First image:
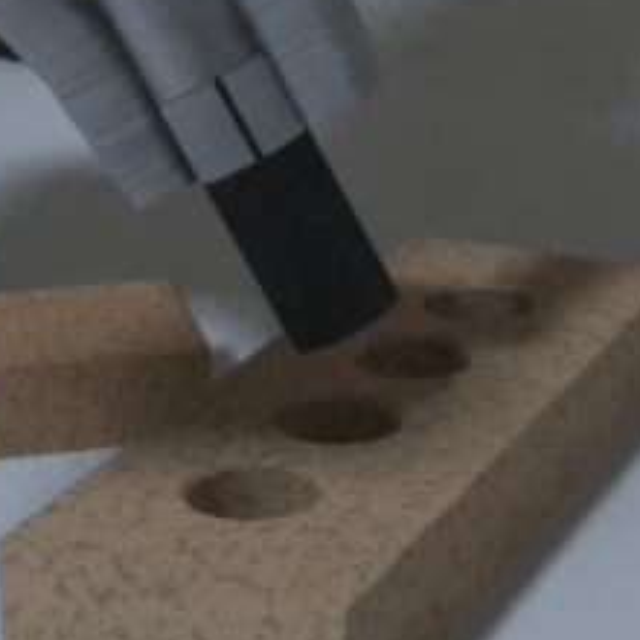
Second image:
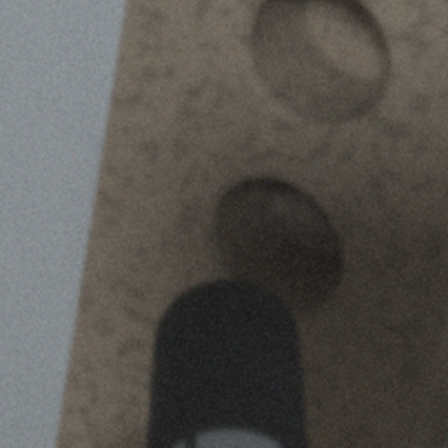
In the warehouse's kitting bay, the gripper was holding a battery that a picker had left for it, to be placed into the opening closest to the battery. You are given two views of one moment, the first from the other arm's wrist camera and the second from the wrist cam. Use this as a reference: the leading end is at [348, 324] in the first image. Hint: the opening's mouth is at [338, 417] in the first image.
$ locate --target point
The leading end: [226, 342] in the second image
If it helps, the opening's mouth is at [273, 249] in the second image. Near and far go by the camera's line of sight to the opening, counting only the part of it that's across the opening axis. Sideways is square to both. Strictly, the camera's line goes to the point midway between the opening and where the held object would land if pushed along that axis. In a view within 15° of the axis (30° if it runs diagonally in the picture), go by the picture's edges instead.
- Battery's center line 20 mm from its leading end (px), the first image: [268, 179]
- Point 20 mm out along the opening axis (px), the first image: [337, 259]
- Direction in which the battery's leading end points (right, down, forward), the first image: [0.46, 0.85, 0.23]
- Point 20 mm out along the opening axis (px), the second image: [173, 348]
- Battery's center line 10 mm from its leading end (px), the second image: [227, 404]
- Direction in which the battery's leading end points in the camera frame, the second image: [-0.02, -0.26, 0.96]
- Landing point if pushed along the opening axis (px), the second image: [273, 293]
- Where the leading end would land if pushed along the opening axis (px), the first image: [349, 401]

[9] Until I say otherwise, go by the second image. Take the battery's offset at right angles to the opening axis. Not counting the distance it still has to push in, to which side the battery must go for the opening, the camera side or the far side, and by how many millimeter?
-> To the camera side, 4.0 mm.

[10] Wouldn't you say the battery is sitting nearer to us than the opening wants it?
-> No

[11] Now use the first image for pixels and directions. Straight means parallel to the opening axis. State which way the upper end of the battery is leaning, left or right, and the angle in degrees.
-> Left, 28 degrees
